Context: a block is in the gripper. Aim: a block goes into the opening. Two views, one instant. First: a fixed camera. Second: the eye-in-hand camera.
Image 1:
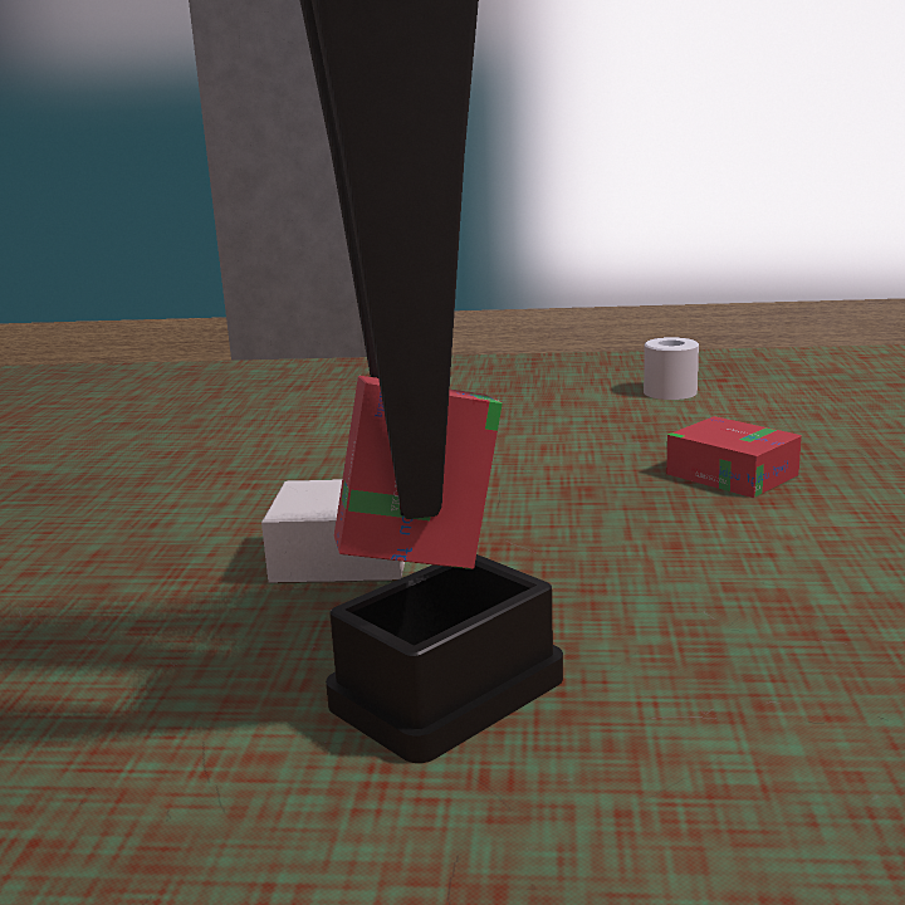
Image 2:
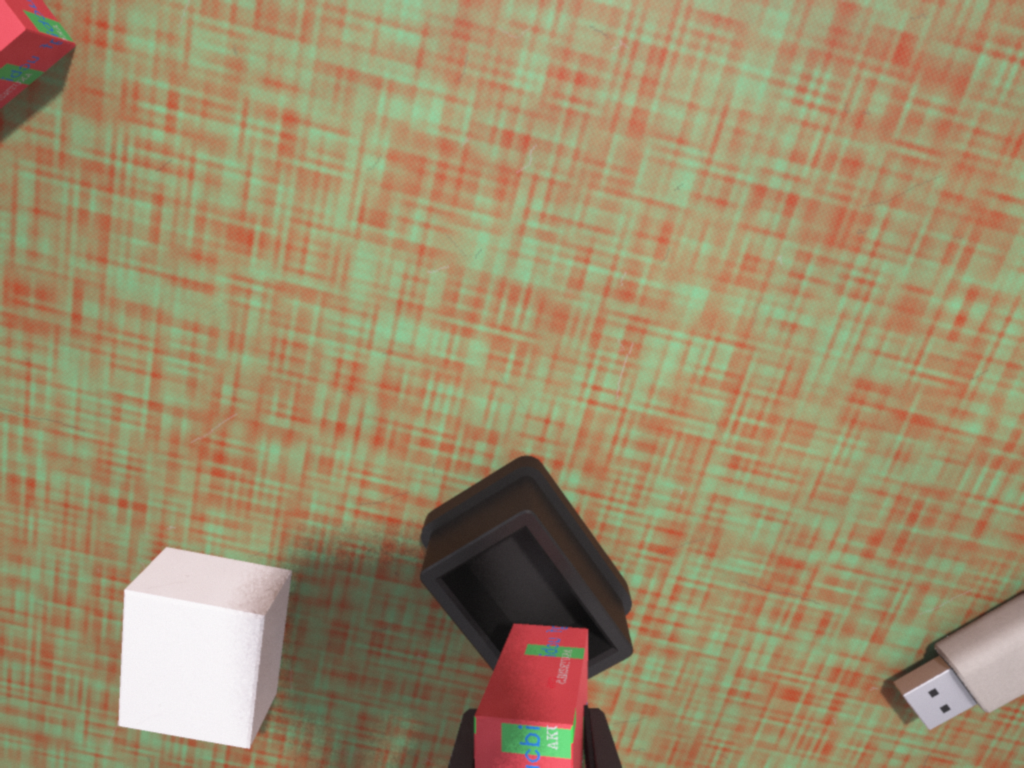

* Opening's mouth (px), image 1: (442, 597)
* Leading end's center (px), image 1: (402, 552)
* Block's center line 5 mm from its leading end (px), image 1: (406, 527)
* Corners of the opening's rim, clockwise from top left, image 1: (350, 609), (465, 558), (531, 585), (414, 642)
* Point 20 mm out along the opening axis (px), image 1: (437, 501)
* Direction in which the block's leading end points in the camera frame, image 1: [-0.16, 0.98, 0.13]
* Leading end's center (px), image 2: (550, 695)
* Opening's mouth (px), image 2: (528, 615)
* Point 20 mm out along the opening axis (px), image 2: (528, 691)
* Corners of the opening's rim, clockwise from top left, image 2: (440, 580), (524, 530), (613, 650), (531, 694)
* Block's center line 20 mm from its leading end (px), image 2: (534, 762)
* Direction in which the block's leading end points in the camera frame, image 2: [0.17, -0.05, 0.98]
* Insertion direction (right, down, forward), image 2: [0.02, -0.28, 0.96]
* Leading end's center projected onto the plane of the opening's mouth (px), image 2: (548, 649)
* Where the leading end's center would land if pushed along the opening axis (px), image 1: (406, 610)
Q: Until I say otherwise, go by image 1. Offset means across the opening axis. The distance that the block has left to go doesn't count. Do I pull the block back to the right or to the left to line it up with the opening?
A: right
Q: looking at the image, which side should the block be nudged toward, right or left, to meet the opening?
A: right
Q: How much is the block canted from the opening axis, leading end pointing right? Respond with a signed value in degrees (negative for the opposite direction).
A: -13
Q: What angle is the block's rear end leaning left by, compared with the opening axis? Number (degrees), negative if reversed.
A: -13
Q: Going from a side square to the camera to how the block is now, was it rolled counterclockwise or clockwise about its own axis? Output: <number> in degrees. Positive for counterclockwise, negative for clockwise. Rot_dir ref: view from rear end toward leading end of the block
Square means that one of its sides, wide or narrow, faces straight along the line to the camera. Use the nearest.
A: 10
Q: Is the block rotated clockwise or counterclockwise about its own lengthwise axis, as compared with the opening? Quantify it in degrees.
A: Clockwise, 33°
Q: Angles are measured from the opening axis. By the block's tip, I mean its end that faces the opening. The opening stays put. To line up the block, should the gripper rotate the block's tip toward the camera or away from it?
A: Rotate the tip 10° away from the camera.
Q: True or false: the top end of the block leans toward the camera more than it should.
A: False
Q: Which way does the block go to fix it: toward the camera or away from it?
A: Away from the camera, 4.7 mm.
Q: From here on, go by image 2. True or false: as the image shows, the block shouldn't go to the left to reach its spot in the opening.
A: False
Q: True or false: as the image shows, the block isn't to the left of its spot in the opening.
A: True
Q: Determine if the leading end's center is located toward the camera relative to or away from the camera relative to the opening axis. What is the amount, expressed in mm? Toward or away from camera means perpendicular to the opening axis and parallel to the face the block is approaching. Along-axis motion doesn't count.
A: Away, 7.7 mm
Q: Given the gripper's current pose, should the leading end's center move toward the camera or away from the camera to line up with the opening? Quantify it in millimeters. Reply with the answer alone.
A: Toward, 7.7 mm
